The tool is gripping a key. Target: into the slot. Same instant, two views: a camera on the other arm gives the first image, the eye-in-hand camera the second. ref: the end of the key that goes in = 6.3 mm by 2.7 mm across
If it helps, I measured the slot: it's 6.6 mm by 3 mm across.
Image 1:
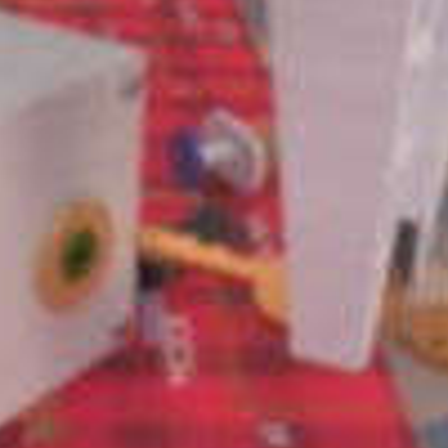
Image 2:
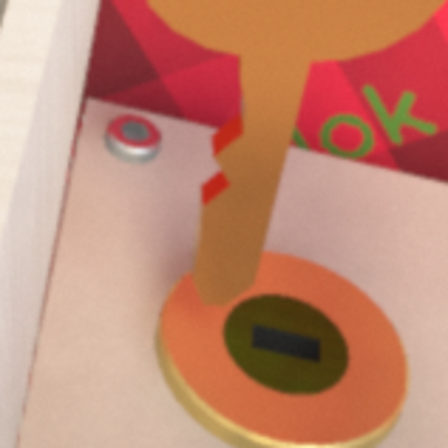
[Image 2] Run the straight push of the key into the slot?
No. Tilt the key's tail end 3° right and 3° to the far side, pivoting on its leading end. Twist it 9° clockwise, as seen from its tail end. Move the key 7.8 mm right and 5.0 mm to the far side. Then slide it straight in.
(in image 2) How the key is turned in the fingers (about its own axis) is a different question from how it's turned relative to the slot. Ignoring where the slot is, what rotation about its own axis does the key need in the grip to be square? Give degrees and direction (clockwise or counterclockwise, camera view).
9° clockwise
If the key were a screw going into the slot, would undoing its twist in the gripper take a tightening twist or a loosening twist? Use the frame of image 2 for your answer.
It would take a tightening twist of 9 degrees.
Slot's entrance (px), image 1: [79, 256]
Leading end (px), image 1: [135, 237]
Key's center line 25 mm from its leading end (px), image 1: [244, 269]
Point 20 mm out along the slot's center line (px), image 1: [160, 288]
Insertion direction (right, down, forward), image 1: [-0.77, -0.32, 0.56]
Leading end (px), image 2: [213, 294]
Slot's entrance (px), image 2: [286, 343]
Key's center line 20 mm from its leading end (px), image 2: [251, 133]
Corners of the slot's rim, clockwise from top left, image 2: [253, 324], [320, 340], [319, 363], [251, 347]
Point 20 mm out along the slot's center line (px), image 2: [340, 188]
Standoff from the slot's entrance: 7.5 mm
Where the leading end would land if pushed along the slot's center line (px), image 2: [194, 351]
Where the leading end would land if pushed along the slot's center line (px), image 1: [105, 225]
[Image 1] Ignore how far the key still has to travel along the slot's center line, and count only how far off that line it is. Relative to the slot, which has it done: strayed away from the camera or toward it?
away
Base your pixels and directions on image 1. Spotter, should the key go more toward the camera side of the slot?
Yes
